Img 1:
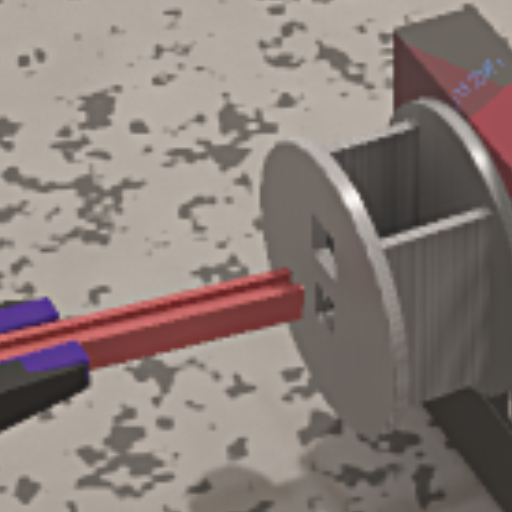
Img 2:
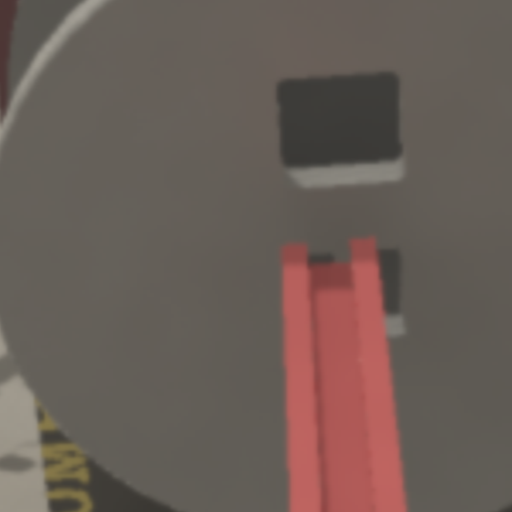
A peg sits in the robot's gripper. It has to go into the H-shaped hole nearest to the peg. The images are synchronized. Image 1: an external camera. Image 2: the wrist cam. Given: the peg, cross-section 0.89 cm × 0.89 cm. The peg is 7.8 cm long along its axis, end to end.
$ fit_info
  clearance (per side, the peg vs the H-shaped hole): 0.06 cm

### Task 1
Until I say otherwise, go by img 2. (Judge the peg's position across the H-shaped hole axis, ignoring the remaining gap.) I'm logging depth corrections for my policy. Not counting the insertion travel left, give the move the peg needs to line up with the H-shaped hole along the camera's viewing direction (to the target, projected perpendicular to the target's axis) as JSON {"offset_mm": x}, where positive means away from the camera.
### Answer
{"offset_mm": 5.9}
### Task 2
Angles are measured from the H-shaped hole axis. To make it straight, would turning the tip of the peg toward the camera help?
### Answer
Yes
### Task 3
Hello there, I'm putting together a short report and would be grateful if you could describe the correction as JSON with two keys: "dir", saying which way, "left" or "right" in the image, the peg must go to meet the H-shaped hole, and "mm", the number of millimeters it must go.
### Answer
{"dir": "right", "mm": 1.8}
